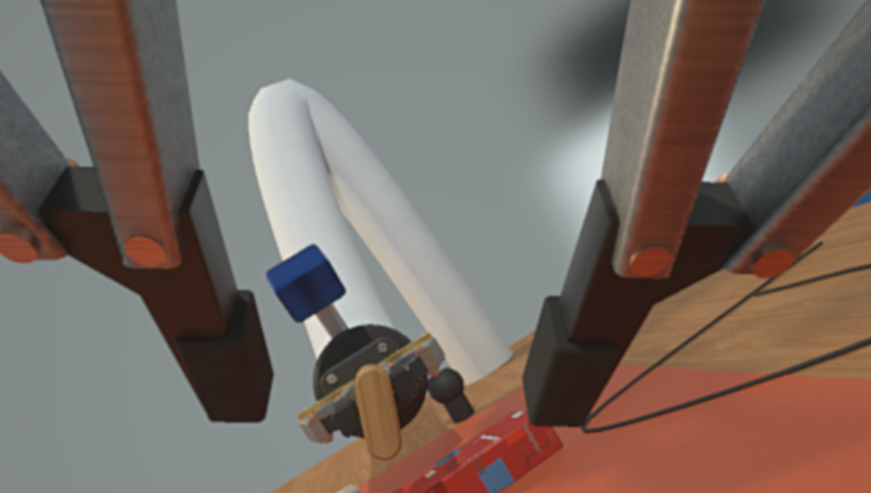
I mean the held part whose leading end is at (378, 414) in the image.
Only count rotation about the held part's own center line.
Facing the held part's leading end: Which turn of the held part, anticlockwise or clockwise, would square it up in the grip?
anticlockwise

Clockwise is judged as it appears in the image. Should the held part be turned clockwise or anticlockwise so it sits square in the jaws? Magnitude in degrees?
anticlockwise, 21°

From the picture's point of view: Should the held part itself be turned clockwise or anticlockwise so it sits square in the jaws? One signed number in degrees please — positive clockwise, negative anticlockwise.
-21
